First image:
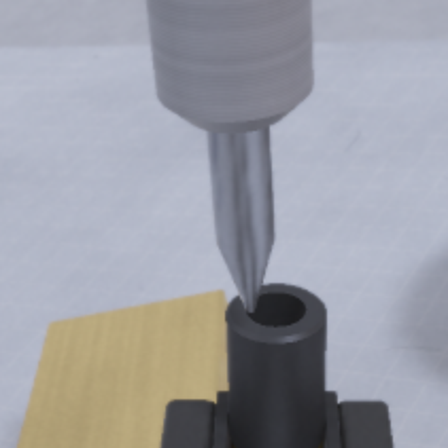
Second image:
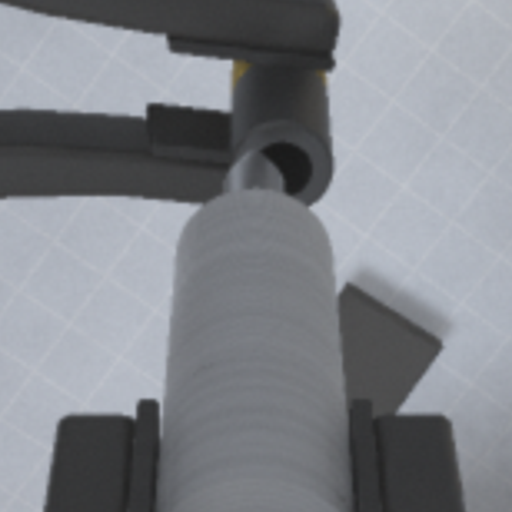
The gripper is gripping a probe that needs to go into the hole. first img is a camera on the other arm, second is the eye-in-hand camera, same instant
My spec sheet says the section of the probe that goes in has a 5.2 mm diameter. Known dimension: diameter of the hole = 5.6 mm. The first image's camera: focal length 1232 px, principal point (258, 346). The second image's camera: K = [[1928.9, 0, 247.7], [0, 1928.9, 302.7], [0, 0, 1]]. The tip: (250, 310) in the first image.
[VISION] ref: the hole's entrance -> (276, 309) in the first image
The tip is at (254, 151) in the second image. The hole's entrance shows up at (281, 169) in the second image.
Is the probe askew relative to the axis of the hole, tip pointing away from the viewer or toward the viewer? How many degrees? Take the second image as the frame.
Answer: Away, 2.3 degrees
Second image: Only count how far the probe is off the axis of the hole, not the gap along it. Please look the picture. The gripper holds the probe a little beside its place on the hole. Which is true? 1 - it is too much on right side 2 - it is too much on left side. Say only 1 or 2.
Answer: 2
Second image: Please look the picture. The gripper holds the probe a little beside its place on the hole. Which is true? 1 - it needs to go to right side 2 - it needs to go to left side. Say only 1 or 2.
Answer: 1
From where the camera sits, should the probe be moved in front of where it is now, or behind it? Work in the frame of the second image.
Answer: behind
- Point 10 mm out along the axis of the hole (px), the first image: (275, 216)
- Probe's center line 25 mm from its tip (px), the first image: (232, 48)
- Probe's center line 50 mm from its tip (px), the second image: (254, 451)
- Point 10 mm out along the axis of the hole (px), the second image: (283, 221)
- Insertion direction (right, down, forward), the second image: [0.00, -0.50, 0.87]
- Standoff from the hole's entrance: 2.0 mm
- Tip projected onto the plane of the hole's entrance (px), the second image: (254, 142)
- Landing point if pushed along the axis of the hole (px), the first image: (250, 328)
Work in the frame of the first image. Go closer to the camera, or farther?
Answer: Farther.
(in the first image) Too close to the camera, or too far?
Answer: Too close.
